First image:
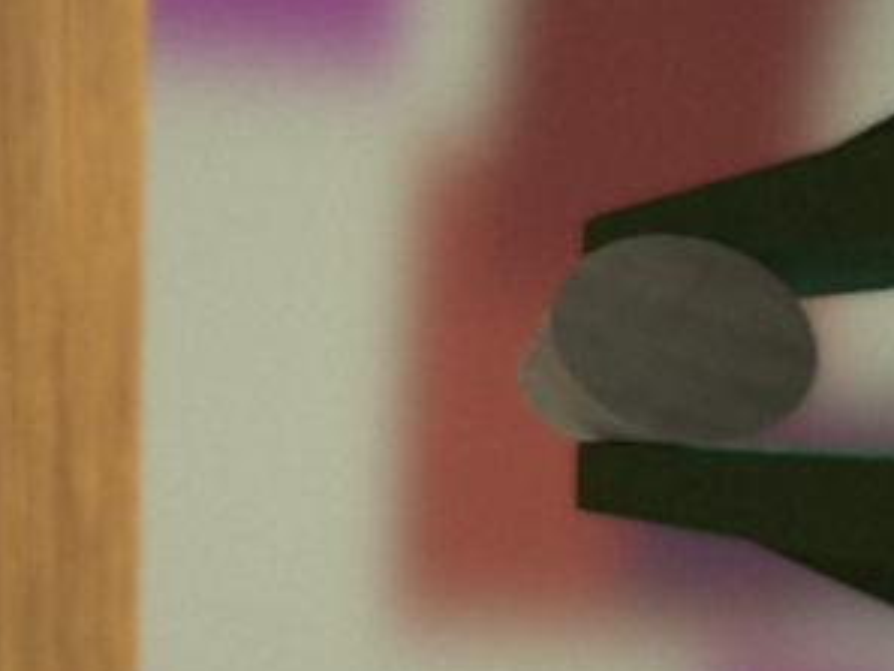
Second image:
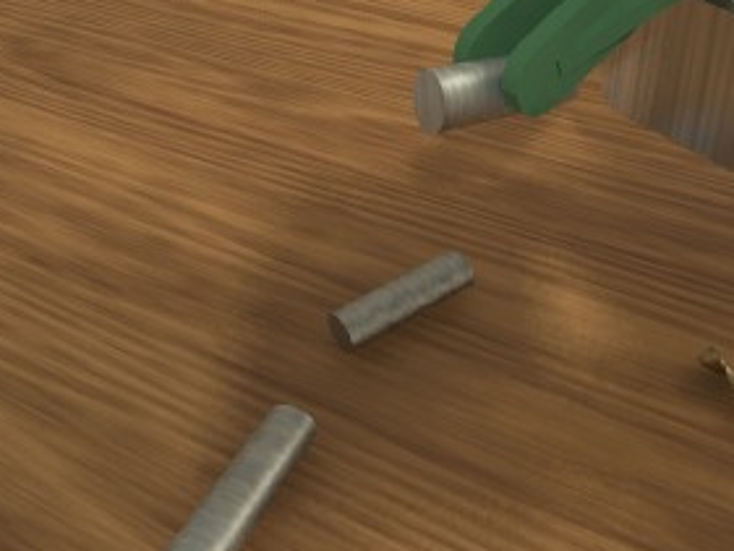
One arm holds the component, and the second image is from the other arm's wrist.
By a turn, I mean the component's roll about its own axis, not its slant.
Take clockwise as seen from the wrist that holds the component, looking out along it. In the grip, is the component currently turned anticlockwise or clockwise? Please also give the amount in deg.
19 degrees clockwise
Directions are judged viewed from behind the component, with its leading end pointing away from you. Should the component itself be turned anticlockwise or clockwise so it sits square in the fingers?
Anticlockwise
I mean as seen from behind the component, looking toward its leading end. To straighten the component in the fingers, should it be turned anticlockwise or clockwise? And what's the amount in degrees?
19 degrees anticlockwise
